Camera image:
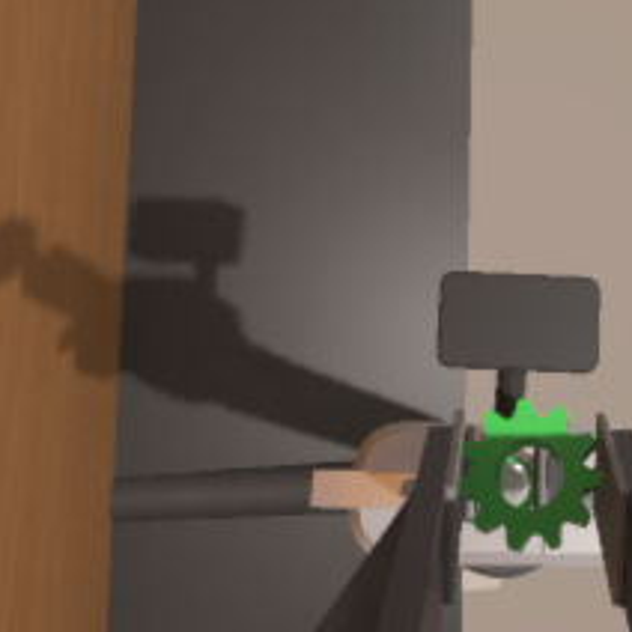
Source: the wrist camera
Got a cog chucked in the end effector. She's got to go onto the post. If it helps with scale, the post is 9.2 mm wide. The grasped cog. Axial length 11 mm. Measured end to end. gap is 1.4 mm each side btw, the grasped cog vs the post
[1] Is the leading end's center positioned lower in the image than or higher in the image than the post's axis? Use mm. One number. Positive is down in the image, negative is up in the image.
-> -0.1
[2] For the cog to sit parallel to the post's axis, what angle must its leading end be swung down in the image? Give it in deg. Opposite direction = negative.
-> -3.6
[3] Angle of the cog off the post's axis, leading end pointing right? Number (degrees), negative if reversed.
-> +5.6
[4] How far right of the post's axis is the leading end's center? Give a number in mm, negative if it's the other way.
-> +4.5
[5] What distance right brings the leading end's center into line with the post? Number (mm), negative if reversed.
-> -4.5
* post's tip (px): (507, 484)
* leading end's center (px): (532, 480)
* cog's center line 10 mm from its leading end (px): (529, 473)
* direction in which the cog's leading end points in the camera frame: [0.08, 0.40, 0.91]
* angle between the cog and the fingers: 34.4 degrees
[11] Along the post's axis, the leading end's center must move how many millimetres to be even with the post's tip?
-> Hard to tell when looking along the axis: about 12 to 30 mm. A look from the side would settle it.
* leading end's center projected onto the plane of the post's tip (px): (529, 484)
